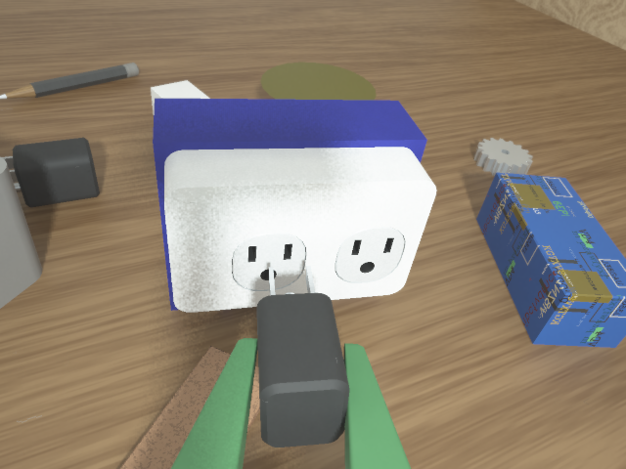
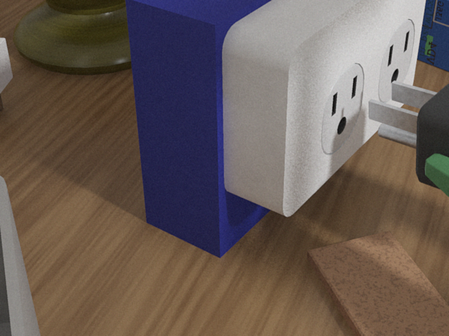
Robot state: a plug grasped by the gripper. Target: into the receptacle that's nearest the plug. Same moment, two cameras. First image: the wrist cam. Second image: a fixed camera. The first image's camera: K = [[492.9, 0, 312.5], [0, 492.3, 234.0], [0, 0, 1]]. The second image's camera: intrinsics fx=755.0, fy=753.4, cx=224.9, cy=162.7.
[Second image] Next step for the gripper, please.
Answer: Swing the plug's back end 8.2° away from the viewer, pivoting on its leading end. Turn it 3.7° clockwise, as seen from its back end. Shift the plug 3 mm toward the bottom of the picture and 5 mm toward the viewer. Then push it straight in.
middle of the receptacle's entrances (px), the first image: (269, 263)
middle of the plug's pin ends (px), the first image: (289, 284)
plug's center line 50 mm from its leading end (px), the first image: (303, 409)
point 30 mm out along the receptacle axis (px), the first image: (283, 329)
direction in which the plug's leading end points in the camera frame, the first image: [-0.11, -0.59, 0.80]
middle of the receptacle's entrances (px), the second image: (343, 109)
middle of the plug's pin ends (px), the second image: (380, 113)
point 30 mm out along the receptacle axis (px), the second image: (434, 140)
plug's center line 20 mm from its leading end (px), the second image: (439, 131)
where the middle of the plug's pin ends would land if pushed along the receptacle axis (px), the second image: (351, 103)
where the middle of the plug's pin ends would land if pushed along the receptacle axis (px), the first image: (284, 263)
